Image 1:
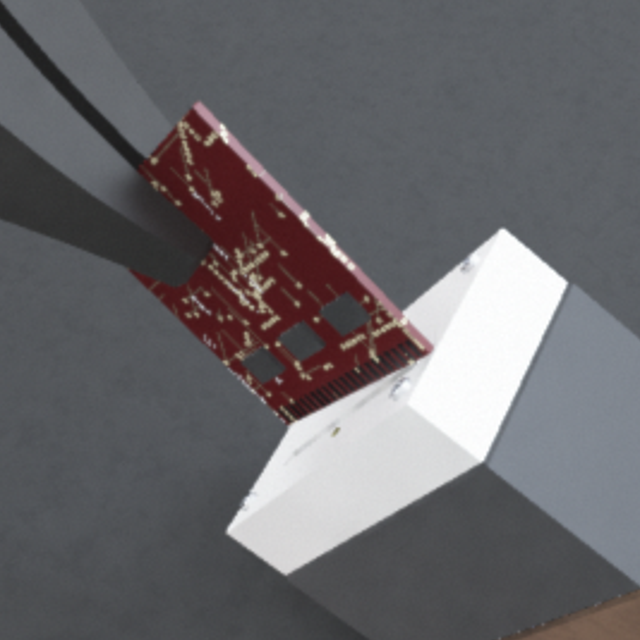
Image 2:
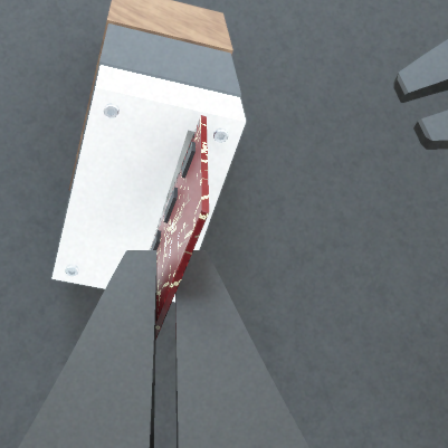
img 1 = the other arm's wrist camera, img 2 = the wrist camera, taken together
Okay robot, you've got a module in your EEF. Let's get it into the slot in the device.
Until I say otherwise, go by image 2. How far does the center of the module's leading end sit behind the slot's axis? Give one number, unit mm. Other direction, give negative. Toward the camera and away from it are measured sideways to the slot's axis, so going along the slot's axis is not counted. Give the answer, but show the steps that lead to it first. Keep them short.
Image 2: leading end at [176, 186], slot at [171, 200]
Image 1: leading end at [355, 391], slot at [347, 414]
Let g be the gap along the axis, d the offset away from image 2's camera, and s the offset to the right in image 2
s ≈ 1.5 mm
In image 2 it looks -3.8 mm out along the axis: 0.59 g + 0.81 d - 0.01 s = -3.8
In image 1 it looks 1.3 mm out along the axis: 0.98 g + 0.12 d - 0.15 s = 1.3
Solving: g = 2.3 mm, d = -6.4 mm
=> -6.4

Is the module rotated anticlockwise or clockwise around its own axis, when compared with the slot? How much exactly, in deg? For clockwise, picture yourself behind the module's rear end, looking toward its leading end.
4° clockwise

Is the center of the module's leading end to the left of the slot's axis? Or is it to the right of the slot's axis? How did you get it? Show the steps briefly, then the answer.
Leading end at [176, 186], slot at [171, 200]
Gap along the axis ≈ 2.3 mm
Pushed straight in, it lands at [176, 181]
Its miss has a component of 5.1 px to the right
Scale that way ≈ 3.47 px/mm
Offset = 5.1 / 3.47 = 1.5 mm
=> right

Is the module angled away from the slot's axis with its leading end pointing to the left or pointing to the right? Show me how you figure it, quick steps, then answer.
Leading end at [176, 186]
50 mm back along its center line: [167, 301]
If it were straight, that would be at [180, 323]
The difference has a component of 12.4 px to the left
At about 4.8 px/mm, that's 12.4 / 4.8 = 2.6 mm
Its rear end leans asin(2.6 / 50) = 3° that way, so its leading end points to the right
=> right

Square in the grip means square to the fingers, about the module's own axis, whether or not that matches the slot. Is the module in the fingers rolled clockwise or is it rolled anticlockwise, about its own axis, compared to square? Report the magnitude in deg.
19° clockwise

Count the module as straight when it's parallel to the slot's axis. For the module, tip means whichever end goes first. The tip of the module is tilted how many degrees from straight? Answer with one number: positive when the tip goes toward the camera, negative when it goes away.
-7°

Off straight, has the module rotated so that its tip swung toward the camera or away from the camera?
Away from the camera
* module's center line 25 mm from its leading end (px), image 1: [251, 286]
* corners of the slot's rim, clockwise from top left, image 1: [291, 453], [422, 353], [414, 367], [284, 465]
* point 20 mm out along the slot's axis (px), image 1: [256, 344]
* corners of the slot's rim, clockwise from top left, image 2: [187, 130], [199, 132], [156, 262], [146, 260]
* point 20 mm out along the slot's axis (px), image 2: [172, 245]
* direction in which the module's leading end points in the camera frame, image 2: [0.04, -0.36, 0.93]
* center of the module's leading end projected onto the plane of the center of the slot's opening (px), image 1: [366, 399]
